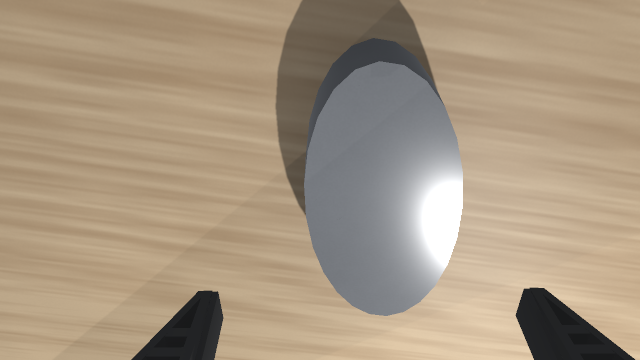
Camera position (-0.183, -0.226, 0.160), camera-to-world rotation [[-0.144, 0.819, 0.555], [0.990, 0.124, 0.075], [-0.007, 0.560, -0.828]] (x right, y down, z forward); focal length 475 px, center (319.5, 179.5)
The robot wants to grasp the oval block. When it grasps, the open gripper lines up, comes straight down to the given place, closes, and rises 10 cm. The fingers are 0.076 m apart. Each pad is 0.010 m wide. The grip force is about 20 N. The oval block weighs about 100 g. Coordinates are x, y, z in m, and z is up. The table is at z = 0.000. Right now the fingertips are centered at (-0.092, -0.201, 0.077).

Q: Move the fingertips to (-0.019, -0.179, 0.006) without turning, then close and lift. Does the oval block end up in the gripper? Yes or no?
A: No

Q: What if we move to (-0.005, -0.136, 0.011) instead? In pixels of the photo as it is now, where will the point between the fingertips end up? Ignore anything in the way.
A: (455, 331)

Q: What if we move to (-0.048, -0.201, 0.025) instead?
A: (336, 274)

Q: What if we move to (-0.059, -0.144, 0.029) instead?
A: (485, 277)

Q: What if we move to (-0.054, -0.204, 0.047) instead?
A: (331, 308)

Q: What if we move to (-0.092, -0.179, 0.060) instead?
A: (439, 264)
